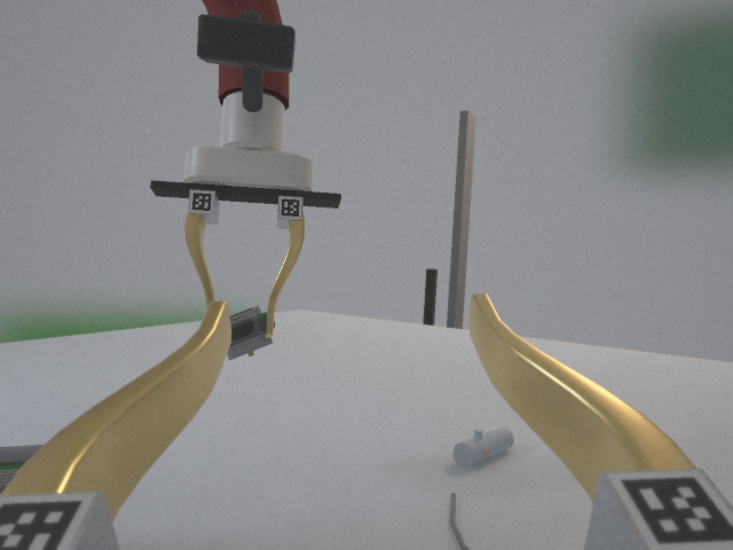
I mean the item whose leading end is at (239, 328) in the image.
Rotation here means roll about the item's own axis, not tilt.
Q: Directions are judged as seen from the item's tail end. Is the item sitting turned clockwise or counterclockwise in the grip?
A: clockwise
